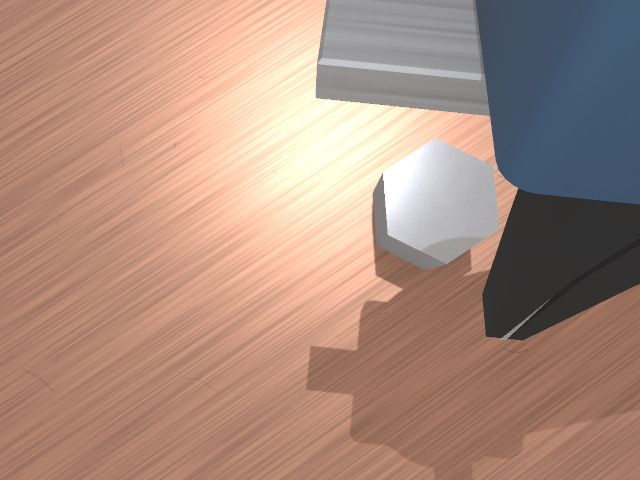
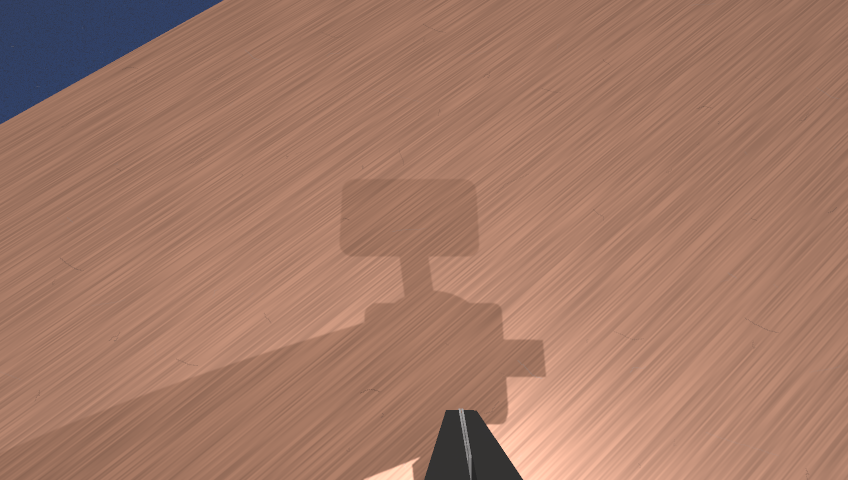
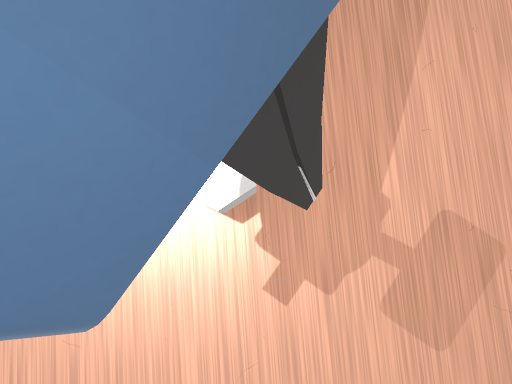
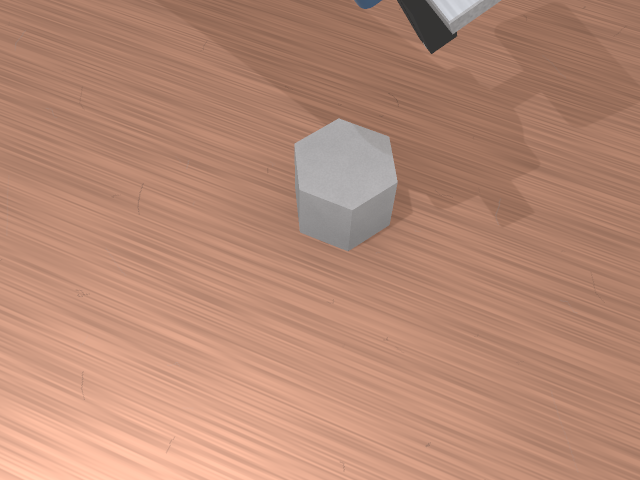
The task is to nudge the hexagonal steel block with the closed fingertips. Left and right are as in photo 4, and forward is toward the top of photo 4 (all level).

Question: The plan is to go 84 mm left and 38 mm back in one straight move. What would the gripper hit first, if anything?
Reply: Nothing
